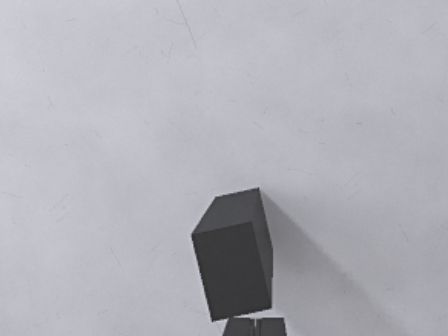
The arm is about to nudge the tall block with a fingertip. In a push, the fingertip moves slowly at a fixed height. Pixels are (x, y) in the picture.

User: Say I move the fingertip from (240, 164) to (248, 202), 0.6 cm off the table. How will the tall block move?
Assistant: It slides, and turns clockwise by about 15° (seen from above).
